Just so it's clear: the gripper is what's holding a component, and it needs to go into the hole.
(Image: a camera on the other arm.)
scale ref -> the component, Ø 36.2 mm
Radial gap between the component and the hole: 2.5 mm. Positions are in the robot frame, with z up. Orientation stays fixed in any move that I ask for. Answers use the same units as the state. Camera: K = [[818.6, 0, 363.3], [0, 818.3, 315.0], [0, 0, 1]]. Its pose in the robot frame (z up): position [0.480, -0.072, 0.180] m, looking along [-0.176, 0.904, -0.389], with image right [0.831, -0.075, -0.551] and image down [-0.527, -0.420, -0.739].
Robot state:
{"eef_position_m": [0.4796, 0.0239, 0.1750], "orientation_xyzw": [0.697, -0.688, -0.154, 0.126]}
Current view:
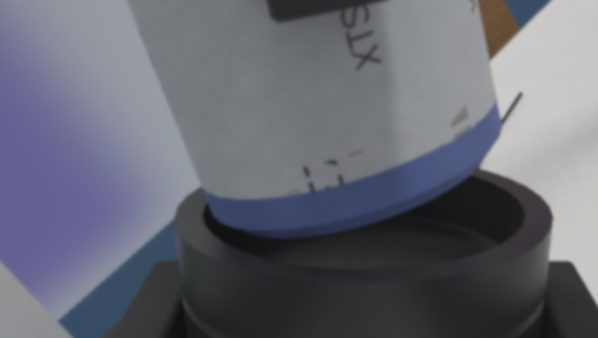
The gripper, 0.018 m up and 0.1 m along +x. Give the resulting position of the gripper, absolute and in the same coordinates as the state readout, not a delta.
[0.5796, 0.0239, 0.1930]
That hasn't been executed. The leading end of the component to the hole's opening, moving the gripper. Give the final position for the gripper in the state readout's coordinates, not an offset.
[0.4776, 0.0281, 0.1700]
